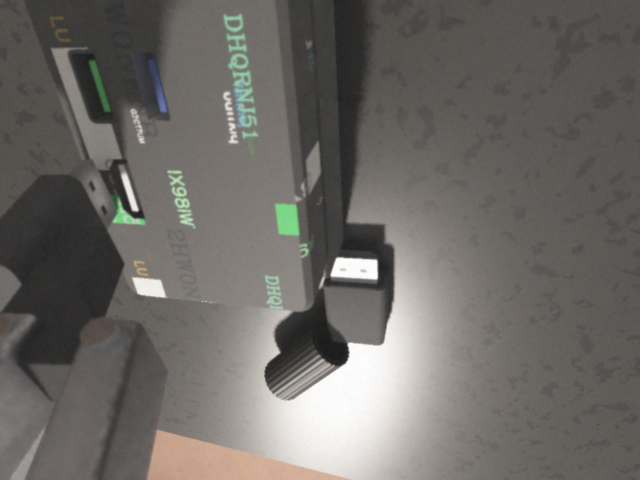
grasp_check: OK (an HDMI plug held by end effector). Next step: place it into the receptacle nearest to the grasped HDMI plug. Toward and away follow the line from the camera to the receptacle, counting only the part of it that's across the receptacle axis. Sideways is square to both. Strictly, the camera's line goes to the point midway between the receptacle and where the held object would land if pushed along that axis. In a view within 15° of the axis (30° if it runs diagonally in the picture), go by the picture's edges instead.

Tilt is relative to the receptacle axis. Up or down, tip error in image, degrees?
Up 11.8°
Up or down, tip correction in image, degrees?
Down 11.8°
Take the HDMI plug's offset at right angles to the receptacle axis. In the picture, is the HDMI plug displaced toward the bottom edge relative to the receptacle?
No
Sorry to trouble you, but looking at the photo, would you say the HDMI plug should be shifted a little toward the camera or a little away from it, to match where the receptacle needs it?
toward
